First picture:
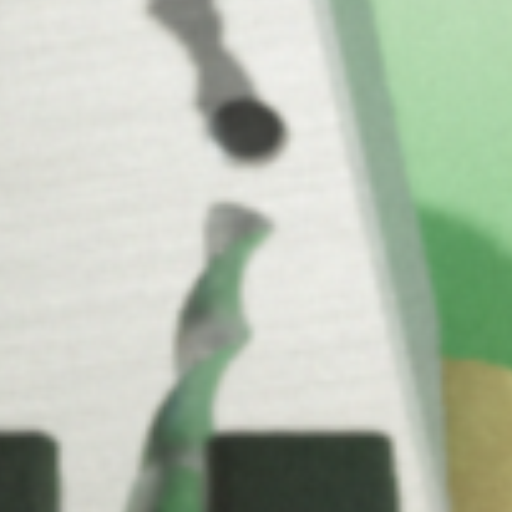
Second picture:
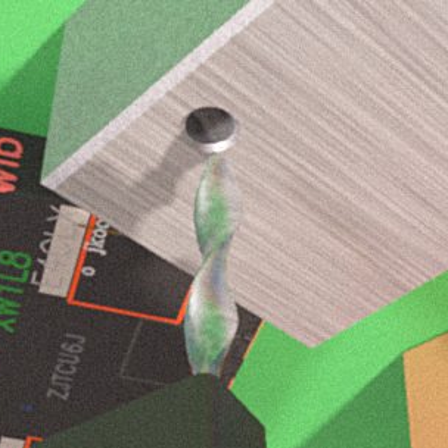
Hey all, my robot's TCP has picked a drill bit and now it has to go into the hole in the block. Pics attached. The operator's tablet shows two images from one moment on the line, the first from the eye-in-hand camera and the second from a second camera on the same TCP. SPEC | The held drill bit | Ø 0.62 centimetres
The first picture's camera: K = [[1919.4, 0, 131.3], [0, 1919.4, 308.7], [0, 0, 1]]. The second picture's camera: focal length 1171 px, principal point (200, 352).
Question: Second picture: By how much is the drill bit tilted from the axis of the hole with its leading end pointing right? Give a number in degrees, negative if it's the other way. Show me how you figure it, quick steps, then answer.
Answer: Leading end at (222, 169)
20 mm back along its center line: (212, 308)
If it were straight, that would be at (218, 294)
The difference has a component of 6.2 px left
At about 8.74 px/mm, that's 6.2 / 8.74 = 0.7 mm
Its back end leans asin(0.7 / 20) = 2° that way, so its leading end points right
So: +2

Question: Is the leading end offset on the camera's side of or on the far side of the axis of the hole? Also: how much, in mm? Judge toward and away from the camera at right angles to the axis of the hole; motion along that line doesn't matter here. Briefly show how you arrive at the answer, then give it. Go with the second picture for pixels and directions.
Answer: The second picture: leading end at (222, 169), hole at (209, 129)
The first picture: leading end at (242, 218), hole at (245, 134)
Let g be the gap along the axis, d the offset away from the second picture's camera, and s the offset to the right in the second picture
s ≈ 1.8 mm
In the second picture it looks 4.8 mm out along the axis: 0.68 g + 0.74 d - 0.01 s = 4.8
In the first picture it looks 7.0 mm out along the axis: 0.59 g - 0.44 d + 0.67 s = 7.0
Solving: g = 8.7 mm, d = -1.5 mm
So: Camera's side, 1.5 mm

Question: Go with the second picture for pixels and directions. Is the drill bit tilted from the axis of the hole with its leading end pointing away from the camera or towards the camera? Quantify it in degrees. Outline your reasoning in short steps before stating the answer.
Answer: If it were straight, the drill bit would be seen about 45° from end-on
It's seen about 53° from end-on
Its back end leans 53 - 45 = 8° away from the camera, so its leading end points towards the camera
So: Towards, 8°
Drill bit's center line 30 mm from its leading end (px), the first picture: (187, 441)
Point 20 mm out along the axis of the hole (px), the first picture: (235, 285)
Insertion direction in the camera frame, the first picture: [0.08, -0.66, 0.75]
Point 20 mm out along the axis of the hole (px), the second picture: (205, 244)
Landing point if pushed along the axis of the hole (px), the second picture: (223, 121)
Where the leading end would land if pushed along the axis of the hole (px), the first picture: (246, 155)

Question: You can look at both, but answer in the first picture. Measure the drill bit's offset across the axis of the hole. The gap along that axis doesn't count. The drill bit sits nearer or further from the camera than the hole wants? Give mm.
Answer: Further, 2.3 mm.

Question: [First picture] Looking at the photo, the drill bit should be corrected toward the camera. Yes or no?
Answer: Yes
